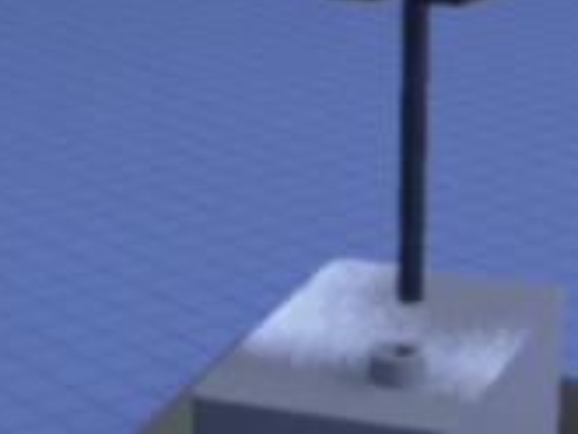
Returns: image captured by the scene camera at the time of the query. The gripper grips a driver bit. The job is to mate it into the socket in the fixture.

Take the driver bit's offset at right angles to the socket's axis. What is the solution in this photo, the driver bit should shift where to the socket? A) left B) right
A
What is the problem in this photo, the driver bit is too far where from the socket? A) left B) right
B
